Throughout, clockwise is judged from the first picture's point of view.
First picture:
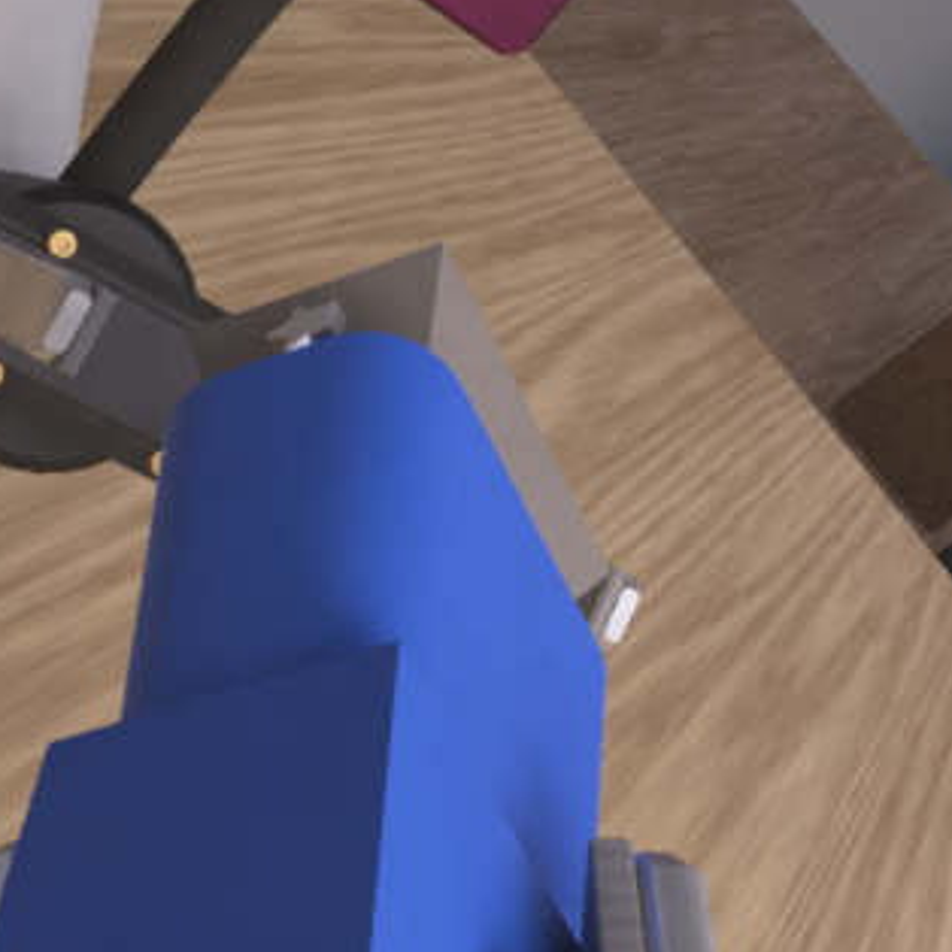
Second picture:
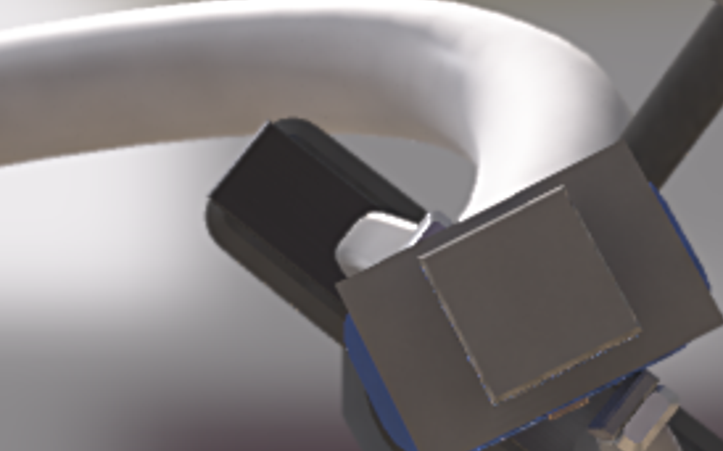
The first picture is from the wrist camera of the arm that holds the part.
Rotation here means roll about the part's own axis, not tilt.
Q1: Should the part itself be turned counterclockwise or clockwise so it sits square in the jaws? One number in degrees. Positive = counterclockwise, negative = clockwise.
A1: -24.8
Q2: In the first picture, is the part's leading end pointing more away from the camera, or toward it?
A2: Away
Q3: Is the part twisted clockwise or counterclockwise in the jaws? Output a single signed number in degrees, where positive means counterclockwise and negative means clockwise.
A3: 24.8
